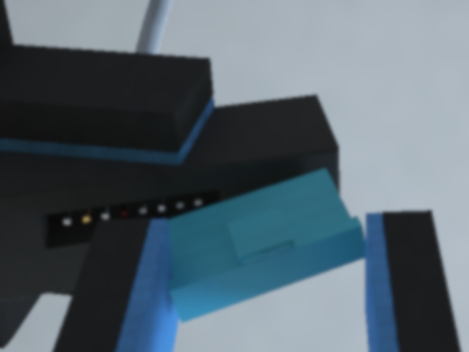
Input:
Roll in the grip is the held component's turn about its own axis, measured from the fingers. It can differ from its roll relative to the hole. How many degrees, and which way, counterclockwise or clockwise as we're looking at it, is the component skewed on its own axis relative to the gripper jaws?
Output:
9 degrees counterclockwise

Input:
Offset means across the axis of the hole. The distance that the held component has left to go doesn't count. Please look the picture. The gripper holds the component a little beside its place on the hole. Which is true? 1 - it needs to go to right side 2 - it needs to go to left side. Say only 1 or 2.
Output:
2

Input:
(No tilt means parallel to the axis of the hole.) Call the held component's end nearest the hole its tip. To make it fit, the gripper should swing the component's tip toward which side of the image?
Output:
Right

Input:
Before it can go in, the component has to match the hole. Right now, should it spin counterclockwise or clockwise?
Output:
clockwise

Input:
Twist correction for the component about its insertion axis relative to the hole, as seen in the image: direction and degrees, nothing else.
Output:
clockwise 9°
